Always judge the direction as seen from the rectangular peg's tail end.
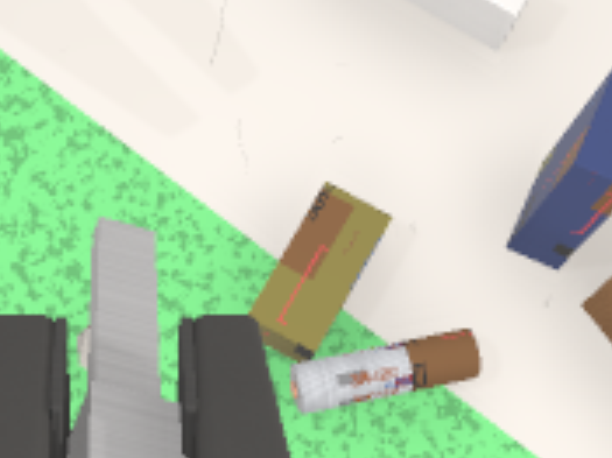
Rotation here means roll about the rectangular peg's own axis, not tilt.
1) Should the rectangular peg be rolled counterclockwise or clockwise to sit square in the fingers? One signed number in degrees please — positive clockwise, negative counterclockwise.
-18

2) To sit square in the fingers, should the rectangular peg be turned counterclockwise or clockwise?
counterclockwise
